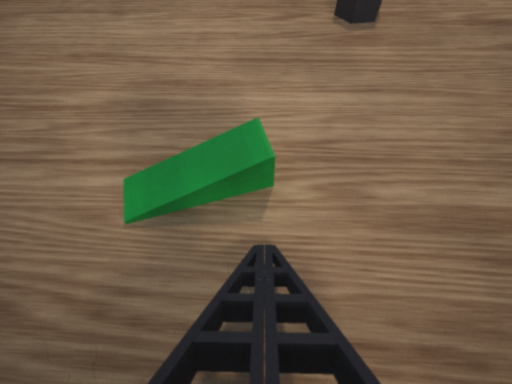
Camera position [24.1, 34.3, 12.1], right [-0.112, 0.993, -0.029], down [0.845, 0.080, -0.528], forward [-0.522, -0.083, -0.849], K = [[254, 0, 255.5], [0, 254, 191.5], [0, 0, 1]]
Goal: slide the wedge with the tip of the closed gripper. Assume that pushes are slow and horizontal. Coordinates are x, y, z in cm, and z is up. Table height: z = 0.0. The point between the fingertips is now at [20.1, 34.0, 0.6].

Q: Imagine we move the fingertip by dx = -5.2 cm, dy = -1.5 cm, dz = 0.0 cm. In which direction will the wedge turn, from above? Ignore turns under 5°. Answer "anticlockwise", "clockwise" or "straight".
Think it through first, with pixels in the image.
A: The push goes from [264, 248] to [246, 159].
In the image, it goes mostly up.
The center of mass is at [214, 170].
The push's line passes right of the center of mass.
Pushing up, right of the center of mass, turns it counterclockwise.
Answer: anticlockwise

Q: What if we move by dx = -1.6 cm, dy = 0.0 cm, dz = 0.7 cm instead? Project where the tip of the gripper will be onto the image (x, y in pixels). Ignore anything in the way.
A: [267, 211]
